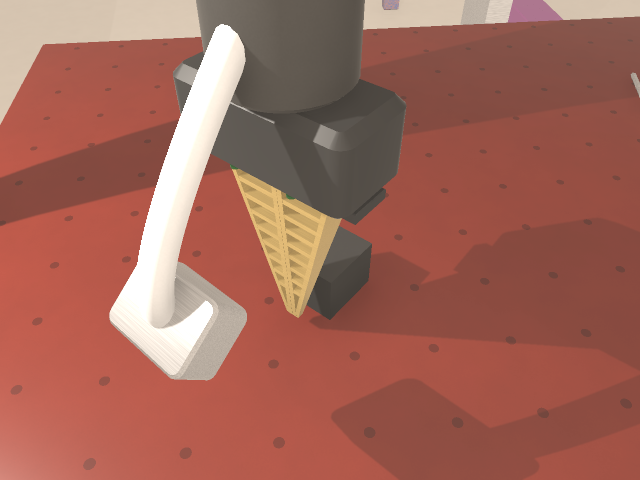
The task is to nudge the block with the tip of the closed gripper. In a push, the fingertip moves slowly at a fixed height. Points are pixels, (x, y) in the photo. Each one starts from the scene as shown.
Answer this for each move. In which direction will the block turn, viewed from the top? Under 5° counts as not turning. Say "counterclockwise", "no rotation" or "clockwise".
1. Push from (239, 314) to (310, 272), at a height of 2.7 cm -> no rotation
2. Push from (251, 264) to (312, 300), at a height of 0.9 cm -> counterclockwise
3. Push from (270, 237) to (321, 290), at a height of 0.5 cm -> counterclockwise
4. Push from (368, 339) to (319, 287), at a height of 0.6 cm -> clockwise
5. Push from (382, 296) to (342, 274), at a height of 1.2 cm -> counterclockwise
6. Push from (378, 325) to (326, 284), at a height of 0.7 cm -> clockwise
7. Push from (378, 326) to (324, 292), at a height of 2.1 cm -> clockwise
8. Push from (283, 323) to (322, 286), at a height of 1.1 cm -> no rotation
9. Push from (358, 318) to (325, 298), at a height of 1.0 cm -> clockwise
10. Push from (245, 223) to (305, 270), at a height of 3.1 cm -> counterclockwise
